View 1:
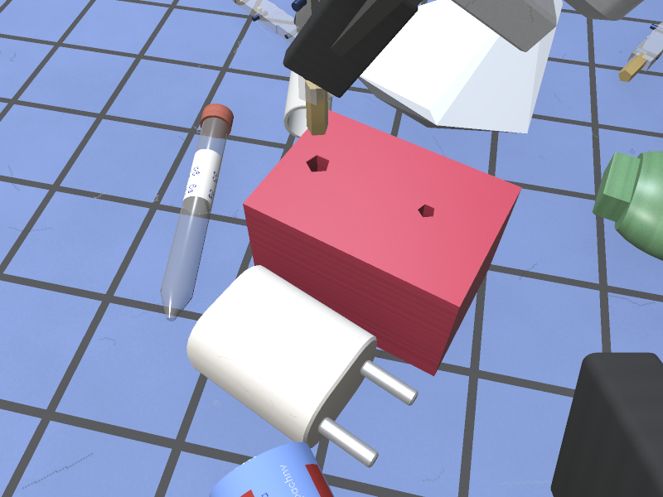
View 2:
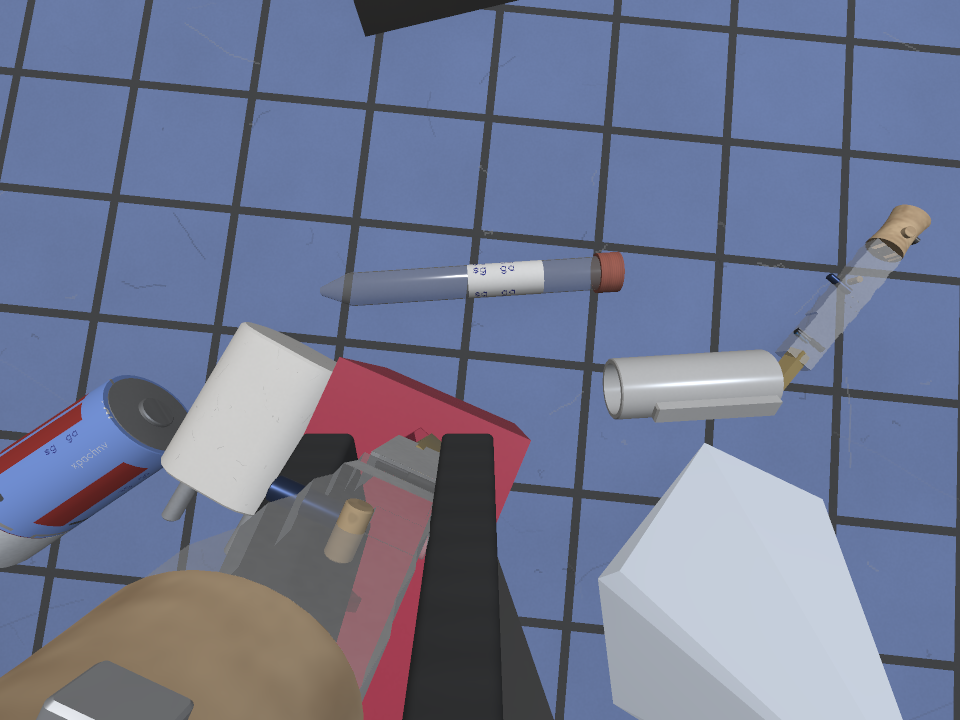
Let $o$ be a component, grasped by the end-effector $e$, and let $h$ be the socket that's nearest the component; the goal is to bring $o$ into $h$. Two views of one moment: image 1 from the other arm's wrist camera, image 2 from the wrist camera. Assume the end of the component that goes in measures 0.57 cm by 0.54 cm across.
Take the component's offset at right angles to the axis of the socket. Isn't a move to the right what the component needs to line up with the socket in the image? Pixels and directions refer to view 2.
No
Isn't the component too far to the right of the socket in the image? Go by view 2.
Yes
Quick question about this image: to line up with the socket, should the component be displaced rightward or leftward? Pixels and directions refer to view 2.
It should be displaced leftward.
